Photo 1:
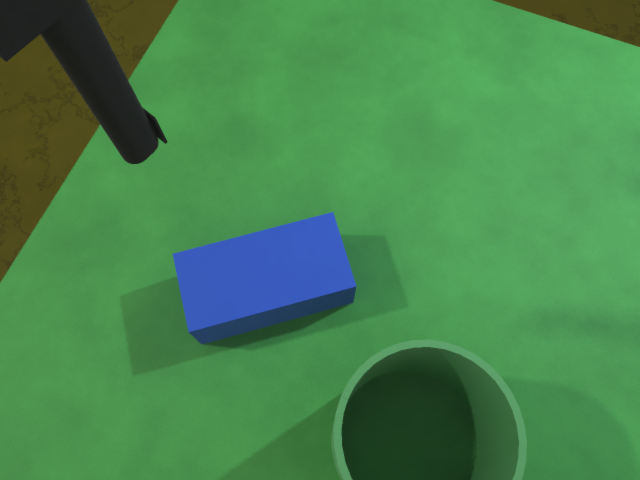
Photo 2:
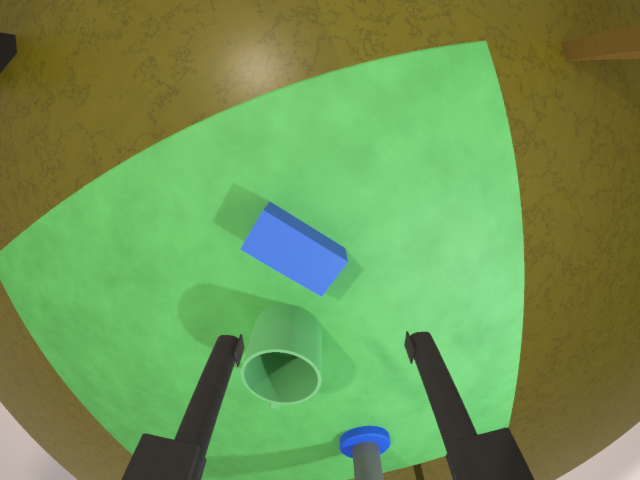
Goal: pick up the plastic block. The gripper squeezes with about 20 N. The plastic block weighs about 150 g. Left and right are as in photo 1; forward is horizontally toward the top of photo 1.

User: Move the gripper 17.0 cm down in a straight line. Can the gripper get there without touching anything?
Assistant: No
